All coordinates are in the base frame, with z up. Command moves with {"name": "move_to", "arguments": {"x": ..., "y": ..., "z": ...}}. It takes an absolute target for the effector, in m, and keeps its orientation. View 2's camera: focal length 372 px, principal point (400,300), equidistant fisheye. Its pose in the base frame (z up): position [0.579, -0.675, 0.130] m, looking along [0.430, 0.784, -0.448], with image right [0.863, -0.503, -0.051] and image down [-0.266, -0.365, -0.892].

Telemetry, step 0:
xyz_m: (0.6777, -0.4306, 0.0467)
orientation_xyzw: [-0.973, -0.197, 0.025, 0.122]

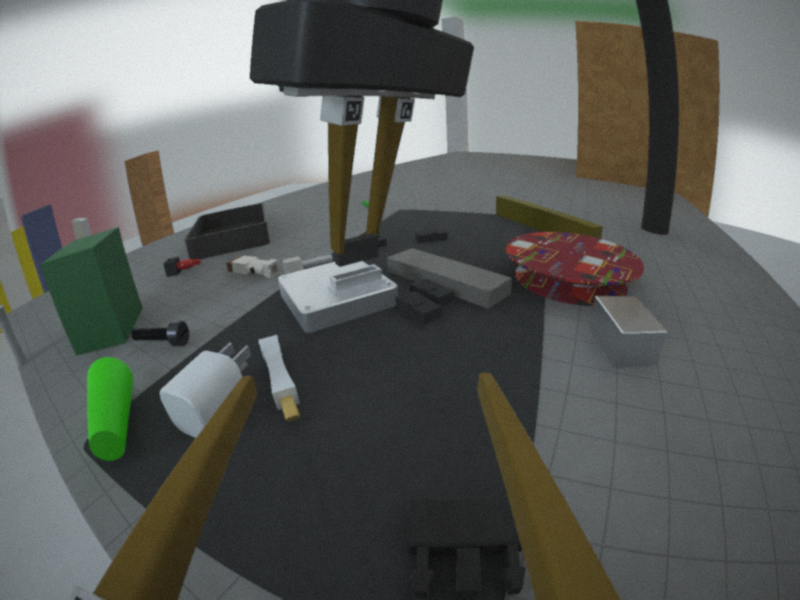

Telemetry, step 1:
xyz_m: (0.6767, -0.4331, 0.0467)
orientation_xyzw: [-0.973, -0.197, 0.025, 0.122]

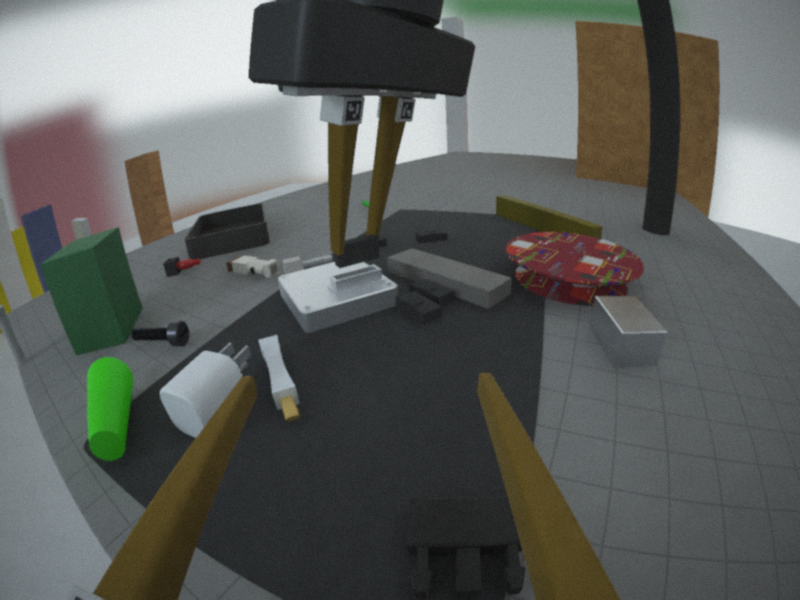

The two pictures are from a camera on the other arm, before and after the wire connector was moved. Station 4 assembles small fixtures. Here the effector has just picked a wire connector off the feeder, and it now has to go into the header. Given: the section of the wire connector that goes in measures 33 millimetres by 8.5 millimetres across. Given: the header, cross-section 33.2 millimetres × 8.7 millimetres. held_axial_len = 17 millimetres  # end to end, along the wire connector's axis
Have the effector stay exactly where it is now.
{"name": "move_to", "arguments": {"x": 0.6767, "y": -0.4331, "z": 0.0467}}
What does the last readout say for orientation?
[-0.973, -0.197, 0.025, 0.122]
